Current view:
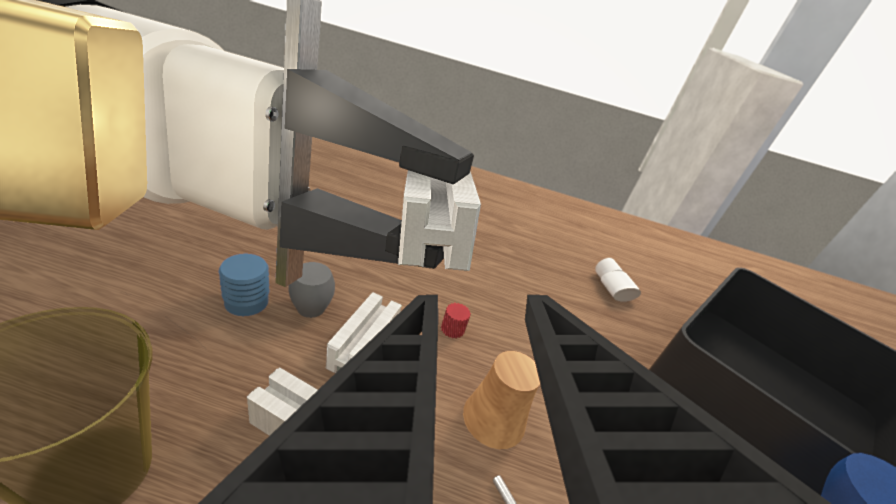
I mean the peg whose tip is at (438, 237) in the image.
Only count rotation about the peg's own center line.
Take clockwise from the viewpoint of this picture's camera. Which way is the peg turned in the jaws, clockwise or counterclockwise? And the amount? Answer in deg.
counterclockwise, 5°

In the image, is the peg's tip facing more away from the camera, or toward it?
toward

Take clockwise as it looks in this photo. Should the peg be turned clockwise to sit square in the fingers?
yes

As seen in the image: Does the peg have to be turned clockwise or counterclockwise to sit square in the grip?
clockwise
